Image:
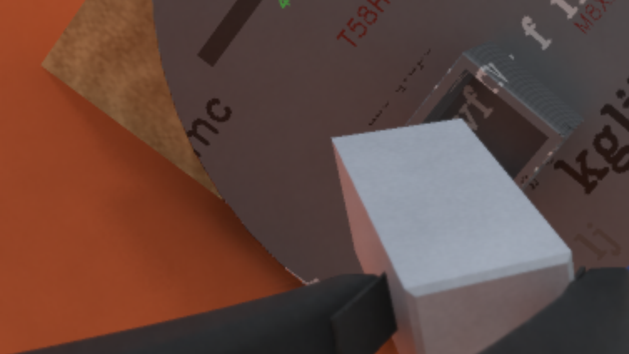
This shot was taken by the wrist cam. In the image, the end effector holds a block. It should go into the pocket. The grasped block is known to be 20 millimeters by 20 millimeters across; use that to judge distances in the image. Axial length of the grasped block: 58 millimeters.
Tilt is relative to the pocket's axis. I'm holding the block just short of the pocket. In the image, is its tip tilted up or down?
Up

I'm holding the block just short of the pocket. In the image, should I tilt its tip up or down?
Down

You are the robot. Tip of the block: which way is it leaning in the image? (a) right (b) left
b

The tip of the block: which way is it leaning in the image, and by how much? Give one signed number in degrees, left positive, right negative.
30.1°

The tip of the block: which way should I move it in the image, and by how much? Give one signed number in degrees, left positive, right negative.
-30.1°

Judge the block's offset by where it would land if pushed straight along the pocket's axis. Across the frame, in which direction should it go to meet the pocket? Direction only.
left

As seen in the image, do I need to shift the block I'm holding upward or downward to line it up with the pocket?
downward

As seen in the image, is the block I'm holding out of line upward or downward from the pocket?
upward

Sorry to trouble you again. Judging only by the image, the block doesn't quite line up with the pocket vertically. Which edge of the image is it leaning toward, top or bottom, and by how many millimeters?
Top, 4.0 mm
